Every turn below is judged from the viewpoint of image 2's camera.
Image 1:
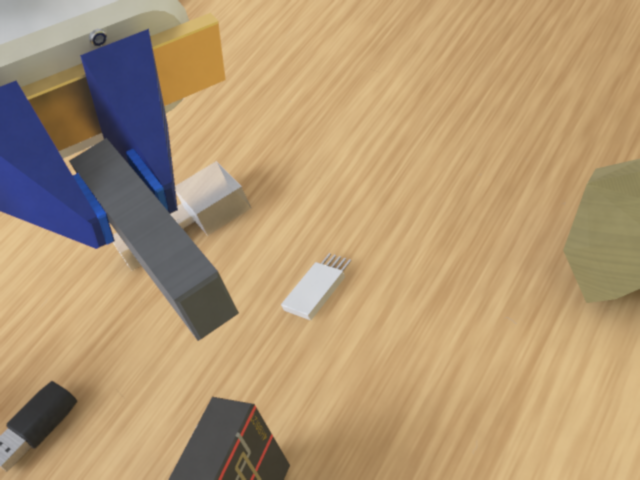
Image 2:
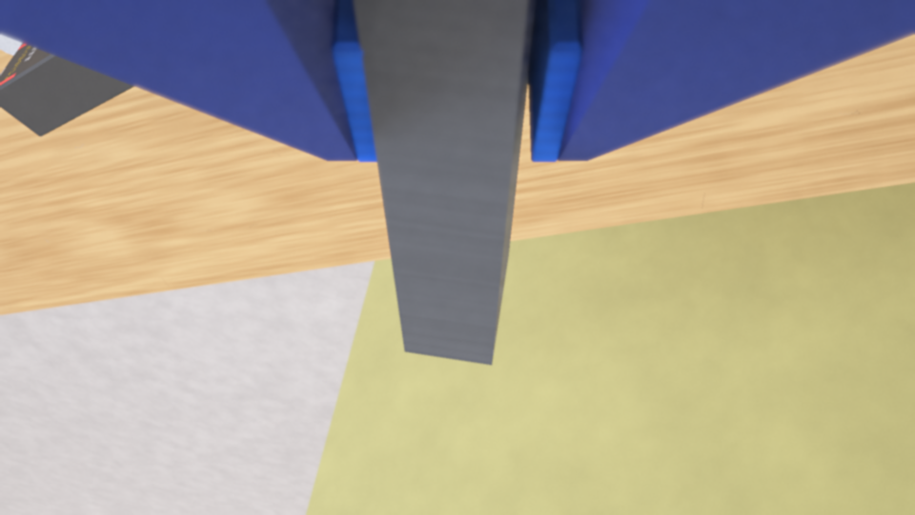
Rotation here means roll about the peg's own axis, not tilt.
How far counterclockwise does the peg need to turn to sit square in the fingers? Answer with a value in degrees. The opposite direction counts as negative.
9
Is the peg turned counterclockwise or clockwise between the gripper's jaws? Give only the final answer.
Clockwise
